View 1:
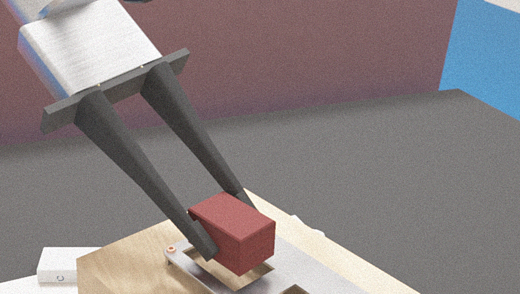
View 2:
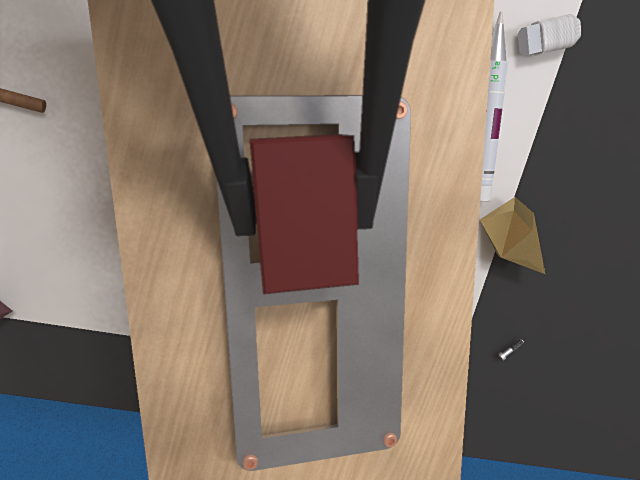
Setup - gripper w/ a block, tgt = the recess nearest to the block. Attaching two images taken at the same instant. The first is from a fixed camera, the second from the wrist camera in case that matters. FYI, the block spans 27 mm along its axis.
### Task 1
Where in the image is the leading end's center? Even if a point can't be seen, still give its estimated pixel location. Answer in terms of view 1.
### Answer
(230, 249)
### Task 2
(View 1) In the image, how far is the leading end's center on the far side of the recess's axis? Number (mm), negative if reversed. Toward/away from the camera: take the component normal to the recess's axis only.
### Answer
-1.1
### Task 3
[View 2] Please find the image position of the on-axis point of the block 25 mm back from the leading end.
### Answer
(306, 216)
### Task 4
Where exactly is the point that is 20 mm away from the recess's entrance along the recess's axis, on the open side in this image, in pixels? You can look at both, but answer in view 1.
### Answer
(229, 234)
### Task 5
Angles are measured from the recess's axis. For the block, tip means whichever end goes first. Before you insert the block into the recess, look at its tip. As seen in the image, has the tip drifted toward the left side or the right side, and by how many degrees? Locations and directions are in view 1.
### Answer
The right side, 2.2 degrees
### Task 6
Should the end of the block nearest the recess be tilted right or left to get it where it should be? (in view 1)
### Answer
left
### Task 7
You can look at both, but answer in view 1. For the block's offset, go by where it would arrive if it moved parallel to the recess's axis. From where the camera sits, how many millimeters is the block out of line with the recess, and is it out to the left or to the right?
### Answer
1.3 mm, to the right
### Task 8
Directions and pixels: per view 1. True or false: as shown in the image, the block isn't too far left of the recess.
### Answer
True
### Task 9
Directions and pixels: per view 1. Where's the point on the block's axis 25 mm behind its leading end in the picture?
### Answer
(231, 217)
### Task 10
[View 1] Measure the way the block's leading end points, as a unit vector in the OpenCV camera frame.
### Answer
[-0.04, 0.88, 0.48]
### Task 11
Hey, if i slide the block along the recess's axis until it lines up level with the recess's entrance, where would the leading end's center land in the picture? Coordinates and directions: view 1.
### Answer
(229, 261)
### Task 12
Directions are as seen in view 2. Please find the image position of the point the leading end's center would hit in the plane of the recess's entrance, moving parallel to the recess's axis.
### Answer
(294, 199)
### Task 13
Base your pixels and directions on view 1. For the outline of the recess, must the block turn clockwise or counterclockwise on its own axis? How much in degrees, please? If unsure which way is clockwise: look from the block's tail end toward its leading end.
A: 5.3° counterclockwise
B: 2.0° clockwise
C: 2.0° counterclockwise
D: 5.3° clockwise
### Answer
B
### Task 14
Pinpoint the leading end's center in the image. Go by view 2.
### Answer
(298, 202)
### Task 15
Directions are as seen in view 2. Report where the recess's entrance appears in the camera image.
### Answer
(293, 194)
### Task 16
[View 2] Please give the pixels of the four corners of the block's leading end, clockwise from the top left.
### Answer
(252, 141), (334, 136), (339, 259), (262, 266)
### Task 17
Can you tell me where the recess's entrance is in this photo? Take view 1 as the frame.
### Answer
(227, 260)
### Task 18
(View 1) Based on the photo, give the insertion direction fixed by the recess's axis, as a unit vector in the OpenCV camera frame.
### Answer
[-0.08, 0.89, 0.45]
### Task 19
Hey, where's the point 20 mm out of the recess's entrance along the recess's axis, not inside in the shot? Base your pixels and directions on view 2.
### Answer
(302, 203)
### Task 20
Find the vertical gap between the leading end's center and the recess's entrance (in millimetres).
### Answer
8.9 mm
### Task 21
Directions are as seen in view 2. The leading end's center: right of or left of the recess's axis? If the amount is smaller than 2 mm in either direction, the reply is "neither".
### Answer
neither
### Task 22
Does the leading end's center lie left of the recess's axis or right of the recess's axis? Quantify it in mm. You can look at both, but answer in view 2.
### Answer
right, 0.2 mm
